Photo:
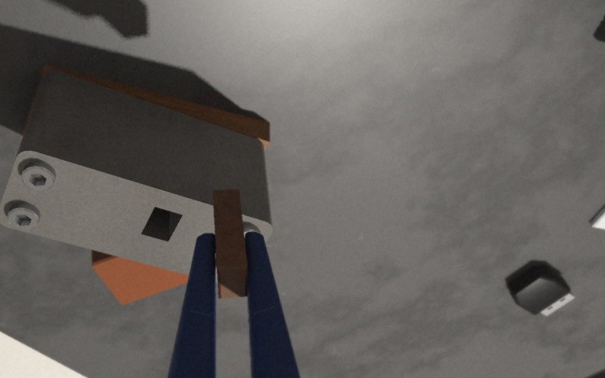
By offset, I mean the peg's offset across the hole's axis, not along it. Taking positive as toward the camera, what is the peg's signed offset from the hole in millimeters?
+12.4 mm
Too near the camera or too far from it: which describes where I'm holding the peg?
Too near the camera.
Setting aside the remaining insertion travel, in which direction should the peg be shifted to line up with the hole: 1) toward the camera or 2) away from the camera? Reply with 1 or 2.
2
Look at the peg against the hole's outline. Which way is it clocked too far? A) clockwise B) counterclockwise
B
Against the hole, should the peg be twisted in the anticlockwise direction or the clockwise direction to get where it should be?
clockwise
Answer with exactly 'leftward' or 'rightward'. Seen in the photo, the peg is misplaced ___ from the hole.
rightward
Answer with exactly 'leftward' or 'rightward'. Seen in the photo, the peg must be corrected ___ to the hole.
leftward
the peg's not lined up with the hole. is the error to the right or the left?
to the right
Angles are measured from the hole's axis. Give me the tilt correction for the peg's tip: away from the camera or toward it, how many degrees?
Toward the camera, 4°
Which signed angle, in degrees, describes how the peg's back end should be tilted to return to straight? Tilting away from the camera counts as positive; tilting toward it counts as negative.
+4°
